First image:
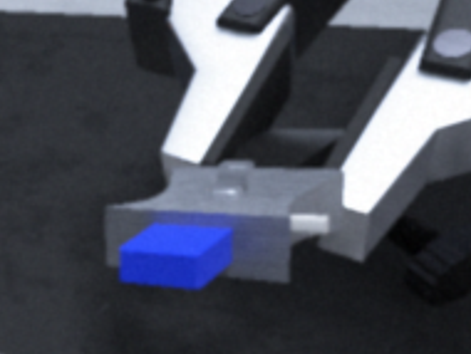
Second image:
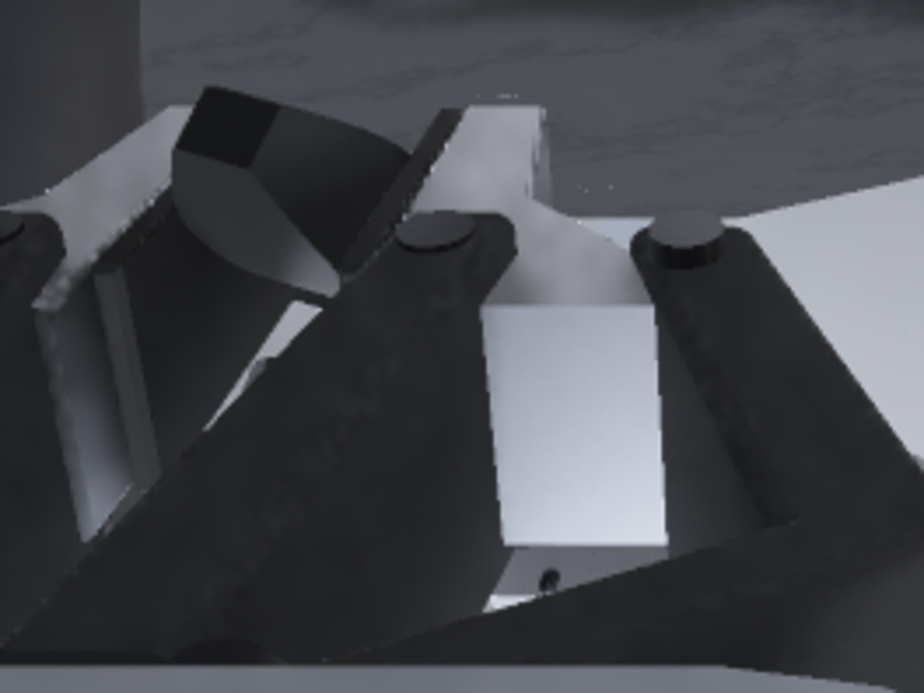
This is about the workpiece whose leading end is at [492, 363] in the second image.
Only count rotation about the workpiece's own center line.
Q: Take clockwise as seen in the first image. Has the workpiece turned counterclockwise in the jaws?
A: Yes
